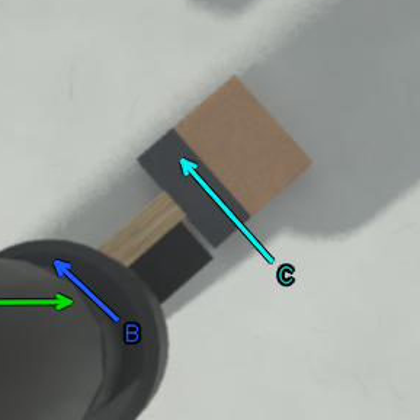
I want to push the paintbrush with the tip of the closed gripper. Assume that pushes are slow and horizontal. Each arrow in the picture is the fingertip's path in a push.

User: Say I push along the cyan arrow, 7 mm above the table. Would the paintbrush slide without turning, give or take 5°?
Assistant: No.
